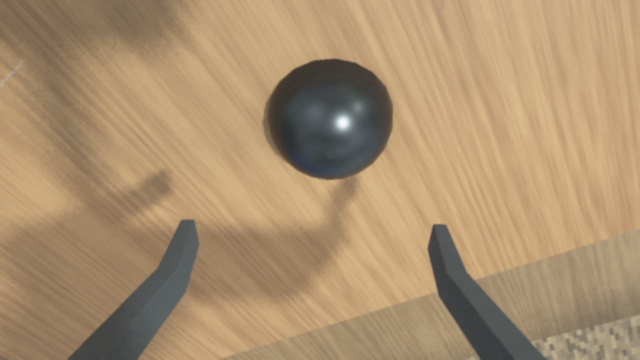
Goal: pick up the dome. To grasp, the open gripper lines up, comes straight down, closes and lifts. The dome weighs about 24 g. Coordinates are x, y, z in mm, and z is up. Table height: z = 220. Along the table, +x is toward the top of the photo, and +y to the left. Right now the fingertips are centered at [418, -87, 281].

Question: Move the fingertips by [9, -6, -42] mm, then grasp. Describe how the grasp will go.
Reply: It slips out of the fingers as they lift.
